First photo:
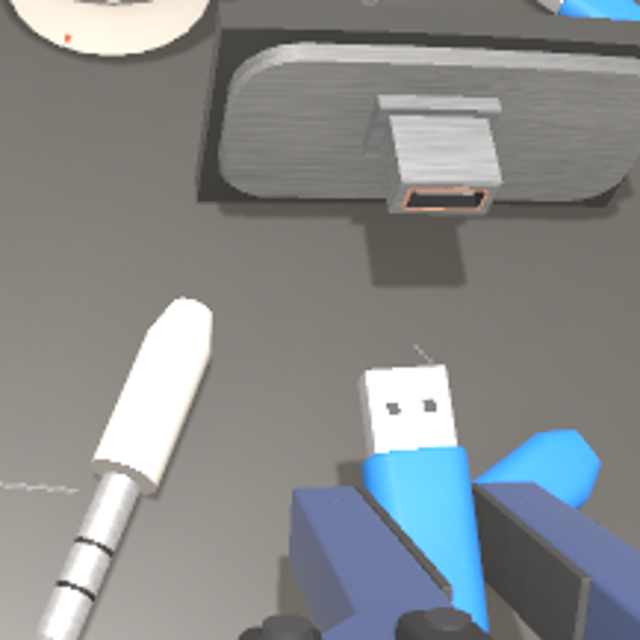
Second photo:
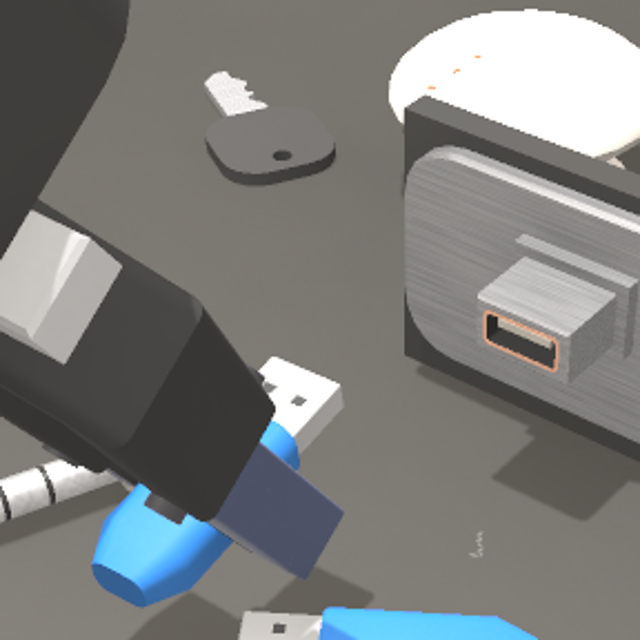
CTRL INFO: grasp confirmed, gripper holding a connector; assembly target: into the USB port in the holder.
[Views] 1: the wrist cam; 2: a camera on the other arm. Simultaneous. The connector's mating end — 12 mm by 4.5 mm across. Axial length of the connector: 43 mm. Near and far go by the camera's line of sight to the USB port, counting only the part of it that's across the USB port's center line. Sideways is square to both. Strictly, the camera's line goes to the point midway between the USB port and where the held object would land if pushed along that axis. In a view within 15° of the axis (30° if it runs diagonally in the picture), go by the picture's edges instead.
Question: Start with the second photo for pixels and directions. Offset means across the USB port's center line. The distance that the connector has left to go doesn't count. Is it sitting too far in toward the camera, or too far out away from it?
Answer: Too far out away from it
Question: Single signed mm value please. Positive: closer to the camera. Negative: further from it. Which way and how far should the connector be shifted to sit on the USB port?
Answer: 3.5
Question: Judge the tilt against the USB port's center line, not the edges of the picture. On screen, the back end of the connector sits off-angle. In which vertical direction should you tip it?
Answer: Up
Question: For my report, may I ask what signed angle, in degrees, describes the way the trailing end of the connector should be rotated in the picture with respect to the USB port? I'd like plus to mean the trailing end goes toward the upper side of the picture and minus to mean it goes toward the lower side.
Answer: +8°
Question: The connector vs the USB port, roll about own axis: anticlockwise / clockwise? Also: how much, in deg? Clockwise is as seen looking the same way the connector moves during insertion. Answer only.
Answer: Clockwise, 1°
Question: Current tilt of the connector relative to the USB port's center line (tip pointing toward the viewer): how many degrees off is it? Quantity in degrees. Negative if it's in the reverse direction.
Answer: 5
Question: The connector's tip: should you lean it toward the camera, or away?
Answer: away
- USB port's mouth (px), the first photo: [445, 199]
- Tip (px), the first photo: [401, 371]
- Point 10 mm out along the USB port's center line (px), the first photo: [455, 253]
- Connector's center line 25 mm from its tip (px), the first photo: [424, 548]
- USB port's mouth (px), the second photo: [520, 341]
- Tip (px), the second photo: [308, 380]
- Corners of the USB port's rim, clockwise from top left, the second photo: [487, 312], [556, 342], [554, 369], [486, 339]
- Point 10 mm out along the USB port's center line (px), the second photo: [482, 373]
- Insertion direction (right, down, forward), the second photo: [0.62, -0.54, 0.57]
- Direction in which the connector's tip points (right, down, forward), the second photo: [0.56, -0.67, 0.49]
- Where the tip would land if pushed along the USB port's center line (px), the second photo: [447, 273]
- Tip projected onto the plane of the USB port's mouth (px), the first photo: [371, 174]
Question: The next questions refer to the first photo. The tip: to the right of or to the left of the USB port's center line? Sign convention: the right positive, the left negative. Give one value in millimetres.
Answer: -10.9
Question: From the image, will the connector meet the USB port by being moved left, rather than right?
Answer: No
